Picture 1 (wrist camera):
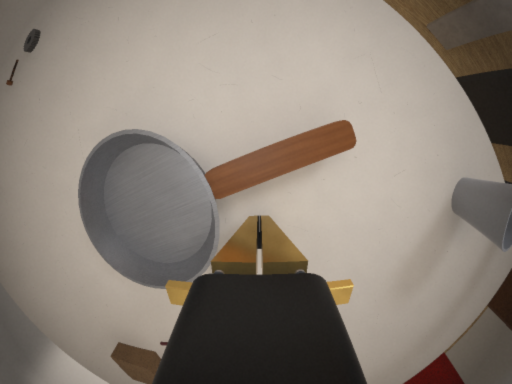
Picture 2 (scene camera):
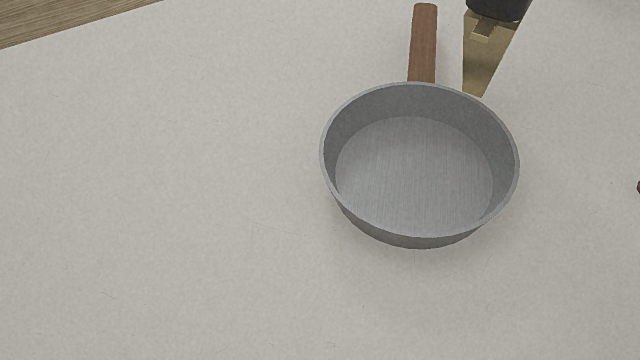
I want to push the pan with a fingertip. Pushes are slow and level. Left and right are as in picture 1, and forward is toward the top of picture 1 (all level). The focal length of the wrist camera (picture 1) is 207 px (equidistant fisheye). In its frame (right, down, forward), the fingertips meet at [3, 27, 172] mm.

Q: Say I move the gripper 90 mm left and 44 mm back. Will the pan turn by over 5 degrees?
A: Yes.

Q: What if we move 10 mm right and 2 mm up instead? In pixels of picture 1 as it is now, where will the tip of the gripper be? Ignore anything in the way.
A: [271, 225]

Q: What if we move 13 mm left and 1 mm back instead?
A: [244, 225]

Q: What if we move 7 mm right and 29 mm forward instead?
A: [268, 191]

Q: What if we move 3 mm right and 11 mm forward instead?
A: [262, 211]
